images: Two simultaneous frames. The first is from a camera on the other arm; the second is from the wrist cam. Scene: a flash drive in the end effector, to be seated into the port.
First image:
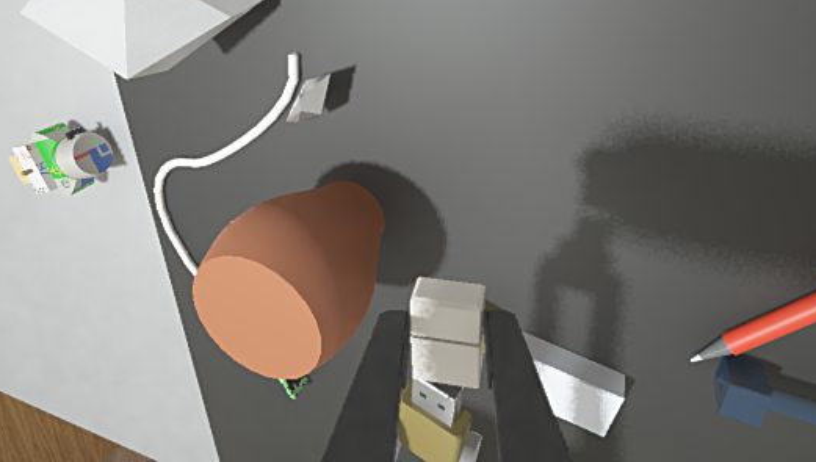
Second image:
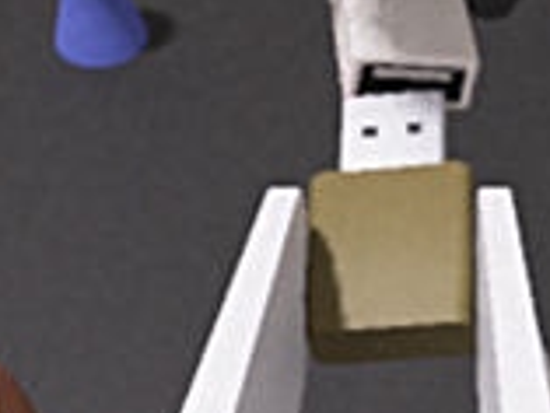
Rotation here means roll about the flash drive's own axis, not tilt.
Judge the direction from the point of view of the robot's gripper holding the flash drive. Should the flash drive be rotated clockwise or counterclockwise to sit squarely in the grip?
Clockwise

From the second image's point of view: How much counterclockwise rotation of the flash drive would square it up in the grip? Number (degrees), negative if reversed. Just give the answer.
-8
